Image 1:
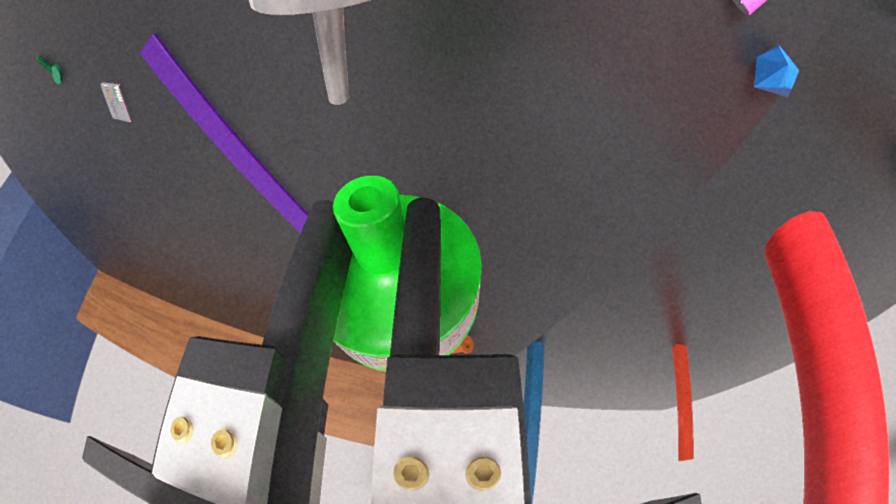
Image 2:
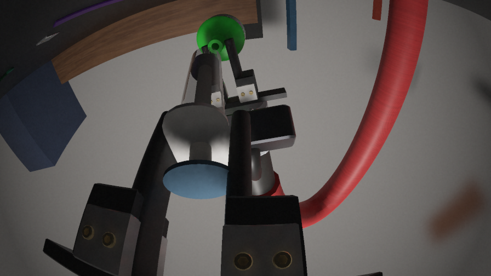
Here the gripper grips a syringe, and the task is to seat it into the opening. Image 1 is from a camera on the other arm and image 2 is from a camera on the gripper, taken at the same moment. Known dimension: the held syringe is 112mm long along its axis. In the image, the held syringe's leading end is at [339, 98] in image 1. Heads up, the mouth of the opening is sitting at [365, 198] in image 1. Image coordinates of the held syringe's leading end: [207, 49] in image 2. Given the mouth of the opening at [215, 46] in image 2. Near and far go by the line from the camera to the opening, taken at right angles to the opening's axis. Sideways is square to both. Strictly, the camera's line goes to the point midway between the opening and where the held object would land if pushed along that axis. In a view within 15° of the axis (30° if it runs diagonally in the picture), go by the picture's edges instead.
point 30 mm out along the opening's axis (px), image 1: [324, 67]
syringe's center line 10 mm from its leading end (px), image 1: [332, 49]
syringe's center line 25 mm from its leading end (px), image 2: [206, 62]
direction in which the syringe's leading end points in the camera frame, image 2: [-0.13, -0.75, 0.65]
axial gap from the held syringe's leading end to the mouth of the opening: 22 mm
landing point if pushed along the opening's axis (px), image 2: [212, 42]
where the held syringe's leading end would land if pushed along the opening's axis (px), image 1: [364, 182]
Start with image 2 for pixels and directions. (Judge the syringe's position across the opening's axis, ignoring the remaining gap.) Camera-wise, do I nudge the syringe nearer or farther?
farther
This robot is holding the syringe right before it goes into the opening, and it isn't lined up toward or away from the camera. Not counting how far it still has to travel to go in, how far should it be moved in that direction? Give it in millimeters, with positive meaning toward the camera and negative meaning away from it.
-2 mm
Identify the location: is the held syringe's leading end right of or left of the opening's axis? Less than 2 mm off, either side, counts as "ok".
left
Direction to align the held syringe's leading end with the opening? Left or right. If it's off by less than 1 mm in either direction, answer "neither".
right
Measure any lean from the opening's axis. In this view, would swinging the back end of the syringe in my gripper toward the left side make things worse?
No
